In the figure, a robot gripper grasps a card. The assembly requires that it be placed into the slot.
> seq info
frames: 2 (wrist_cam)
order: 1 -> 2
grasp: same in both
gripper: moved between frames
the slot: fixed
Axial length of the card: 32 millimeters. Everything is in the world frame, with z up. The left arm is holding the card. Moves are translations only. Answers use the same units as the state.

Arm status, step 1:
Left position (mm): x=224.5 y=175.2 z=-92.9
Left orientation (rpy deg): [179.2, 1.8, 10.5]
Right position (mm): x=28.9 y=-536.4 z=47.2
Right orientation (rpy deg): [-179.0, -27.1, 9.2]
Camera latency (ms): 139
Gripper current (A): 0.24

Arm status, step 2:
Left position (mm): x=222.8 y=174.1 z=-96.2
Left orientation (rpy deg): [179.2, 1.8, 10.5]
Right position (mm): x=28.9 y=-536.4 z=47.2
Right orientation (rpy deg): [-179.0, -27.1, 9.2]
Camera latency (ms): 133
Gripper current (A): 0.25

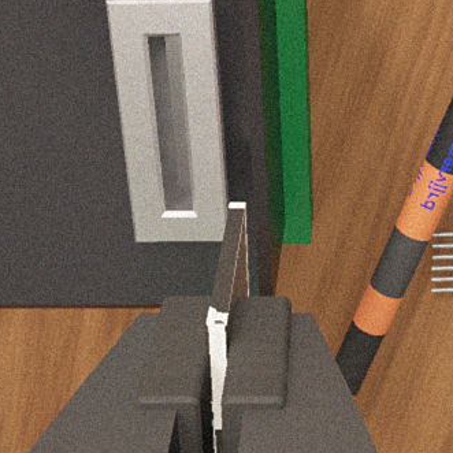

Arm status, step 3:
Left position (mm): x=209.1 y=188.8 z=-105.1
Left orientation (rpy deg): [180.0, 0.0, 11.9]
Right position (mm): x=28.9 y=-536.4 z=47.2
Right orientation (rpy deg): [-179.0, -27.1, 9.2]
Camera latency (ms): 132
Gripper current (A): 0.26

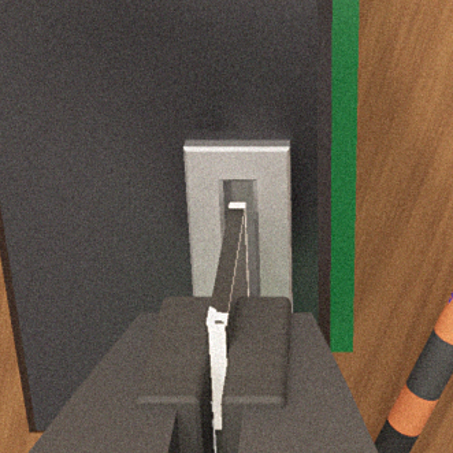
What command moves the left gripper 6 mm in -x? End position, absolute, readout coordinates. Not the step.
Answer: x=203.1 y=188.8 z=-105.1
